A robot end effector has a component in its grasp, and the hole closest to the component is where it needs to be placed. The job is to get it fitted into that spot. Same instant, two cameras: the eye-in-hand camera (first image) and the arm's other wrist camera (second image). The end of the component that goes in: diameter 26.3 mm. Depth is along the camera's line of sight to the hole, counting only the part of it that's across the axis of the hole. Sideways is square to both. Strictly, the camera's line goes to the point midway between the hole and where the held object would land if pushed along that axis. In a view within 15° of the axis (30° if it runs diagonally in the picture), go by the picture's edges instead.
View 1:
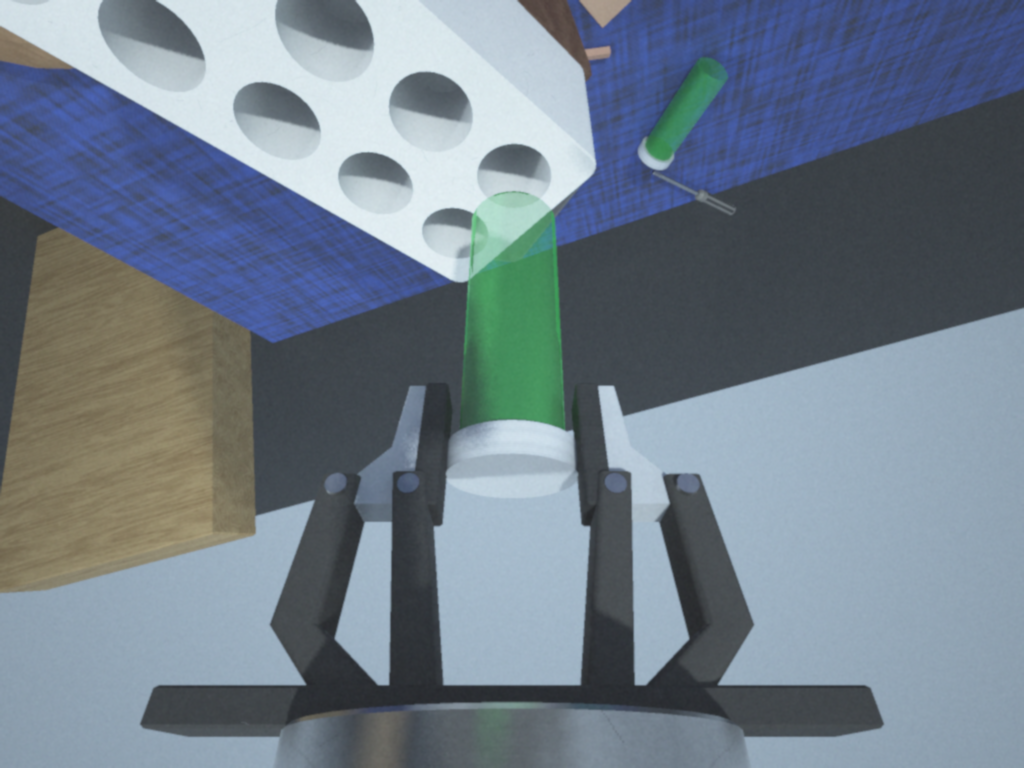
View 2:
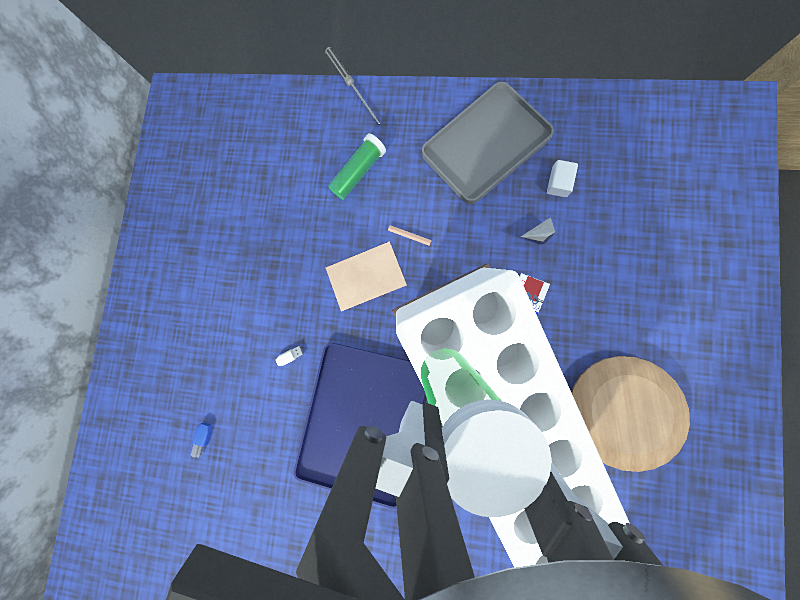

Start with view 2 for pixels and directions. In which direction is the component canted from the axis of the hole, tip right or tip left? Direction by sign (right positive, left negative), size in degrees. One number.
-2

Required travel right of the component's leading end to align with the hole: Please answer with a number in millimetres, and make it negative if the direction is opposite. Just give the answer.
+7.5

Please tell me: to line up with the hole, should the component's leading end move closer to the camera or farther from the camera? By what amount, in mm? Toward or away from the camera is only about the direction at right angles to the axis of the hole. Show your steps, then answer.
View 2: tip at (444, 372), hole at (442, 338)
View 1: tip at (513, 222), hole at (514, 177)
Let g be the gap along the axis, d the offset away from view 2's camera, and s the offset to the right in view 2
s ≈ -7.5 mm
In view 2 it looks 15.9 mm out along the axis: 0.27 g + 0.96 d + 0.06 s = 15.9
In view 1 it looks 13.3 mm out along the axis: 0.6 g - 0.52 d + 0.6 s = 13.3
Solving: g = 35.7 mm, d = 7.0 mm
Answer: 7.0 mm closer

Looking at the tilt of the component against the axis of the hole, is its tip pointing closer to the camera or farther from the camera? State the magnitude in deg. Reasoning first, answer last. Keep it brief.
Tip at (444, 372)
50 mm back along its center line: (466, 412)
If it were straight, that would be at (464, 416)
The difference has a component of 2.5 px closer to the camera
At about 2.47 px/mm, that's 2.5 / 2.47 = 1.0 mm
Its back end leans asin(1.0 / 50) = 1° that way, so its tip points farther from the camera
Answer: 1 degree farther
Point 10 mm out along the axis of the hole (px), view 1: (514, 195)
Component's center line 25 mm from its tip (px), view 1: (513, 283)
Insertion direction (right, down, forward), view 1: [0.00, -0.85, 0.52]
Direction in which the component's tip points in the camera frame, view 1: [0.01, -0.87, 0.49]
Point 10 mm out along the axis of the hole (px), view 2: (444, 342)
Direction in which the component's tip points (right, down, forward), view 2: [-0.03, -0.09, 1.00]
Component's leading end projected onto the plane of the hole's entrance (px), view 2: (436, 353)
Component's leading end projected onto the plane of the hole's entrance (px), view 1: (513, 152)
